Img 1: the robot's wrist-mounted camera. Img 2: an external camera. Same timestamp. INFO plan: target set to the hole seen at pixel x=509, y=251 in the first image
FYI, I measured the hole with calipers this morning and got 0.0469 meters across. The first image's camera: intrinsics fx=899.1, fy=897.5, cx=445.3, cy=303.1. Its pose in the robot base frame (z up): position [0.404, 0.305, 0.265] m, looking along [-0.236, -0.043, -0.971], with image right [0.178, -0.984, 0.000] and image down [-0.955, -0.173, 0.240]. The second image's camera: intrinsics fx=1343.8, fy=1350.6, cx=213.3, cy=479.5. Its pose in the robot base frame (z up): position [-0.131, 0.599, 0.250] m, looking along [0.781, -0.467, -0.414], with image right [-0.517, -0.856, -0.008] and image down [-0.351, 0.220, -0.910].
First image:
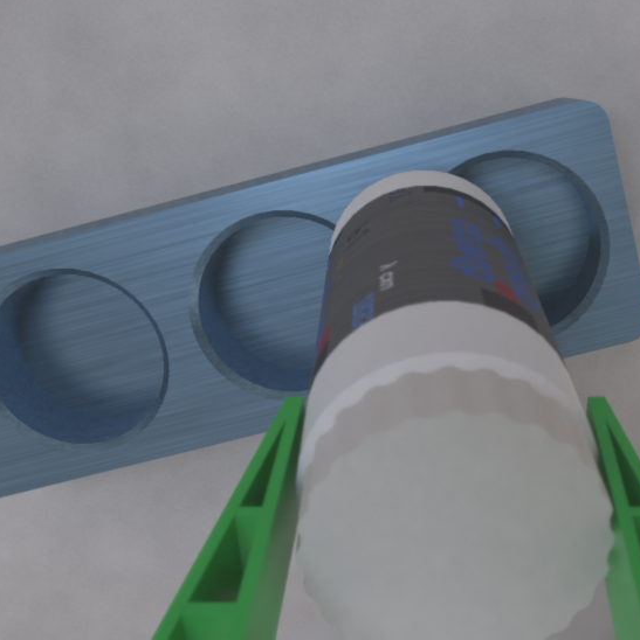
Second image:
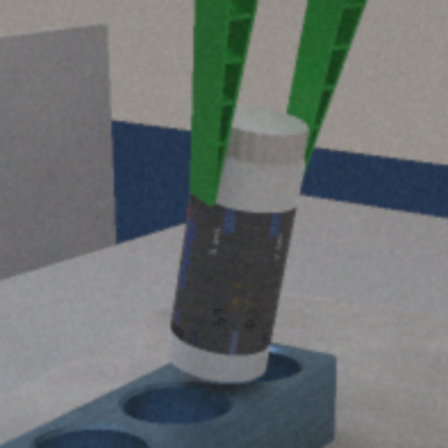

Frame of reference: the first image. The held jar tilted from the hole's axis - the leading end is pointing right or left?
left
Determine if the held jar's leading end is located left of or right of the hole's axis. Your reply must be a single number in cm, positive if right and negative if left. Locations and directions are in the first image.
-2.20
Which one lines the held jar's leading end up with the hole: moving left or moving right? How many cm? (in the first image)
right, 2.20 cm
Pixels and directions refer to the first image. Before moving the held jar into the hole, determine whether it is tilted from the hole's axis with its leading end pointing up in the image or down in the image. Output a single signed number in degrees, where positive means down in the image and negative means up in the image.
-10
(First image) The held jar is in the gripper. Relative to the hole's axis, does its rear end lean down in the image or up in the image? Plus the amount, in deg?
down, 10 degrees
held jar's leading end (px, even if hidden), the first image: x=422, y=257
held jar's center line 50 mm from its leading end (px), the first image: x=433, y=347
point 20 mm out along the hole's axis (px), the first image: x=515, y=267
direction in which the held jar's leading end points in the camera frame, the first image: [-0.07, -0.40, 0.91]
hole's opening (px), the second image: x=250, y=363
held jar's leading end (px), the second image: x=215, y=363
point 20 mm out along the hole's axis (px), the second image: x=250, y=321
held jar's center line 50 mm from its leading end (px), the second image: x=233, y=258
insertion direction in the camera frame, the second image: [0.01, 0.91, 0.41]
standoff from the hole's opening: 0.54 cm
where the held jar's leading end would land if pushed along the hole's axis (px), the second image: x=215, y=374
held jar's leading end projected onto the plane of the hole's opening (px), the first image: x=422, y=253
